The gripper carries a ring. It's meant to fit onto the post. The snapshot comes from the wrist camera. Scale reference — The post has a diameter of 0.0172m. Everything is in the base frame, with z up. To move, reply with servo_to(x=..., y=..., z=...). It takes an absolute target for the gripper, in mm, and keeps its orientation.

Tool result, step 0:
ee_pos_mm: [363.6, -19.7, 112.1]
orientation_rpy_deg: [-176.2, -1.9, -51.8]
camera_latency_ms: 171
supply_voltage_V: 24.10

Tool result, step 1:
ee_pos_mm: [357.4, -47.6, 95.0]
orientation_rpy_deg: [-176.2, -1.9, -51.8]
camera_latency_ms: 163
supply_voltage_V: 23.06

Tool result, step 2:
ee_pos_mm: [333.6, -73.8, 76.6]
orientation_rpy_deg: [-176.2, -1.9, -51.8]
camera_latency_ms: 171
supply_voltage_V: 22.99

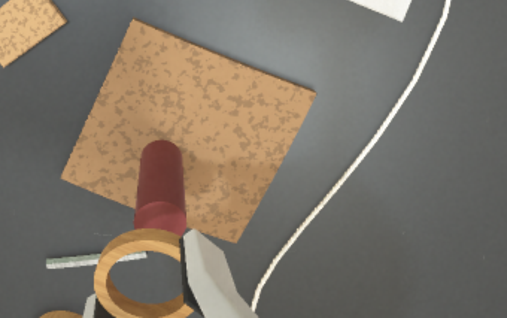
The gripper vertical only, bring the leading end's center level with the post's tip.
servo_to(x=333.6, y=-73.8, z=52.3)
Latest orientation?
[-176.2, -1.9, -51.8]
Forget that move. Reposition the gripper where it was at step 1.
servo_to(x=357.4, y=-47.6, z=95.0)
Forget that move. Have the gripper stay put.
servo_to(x=333.6, y=-73.8, z=76.6)
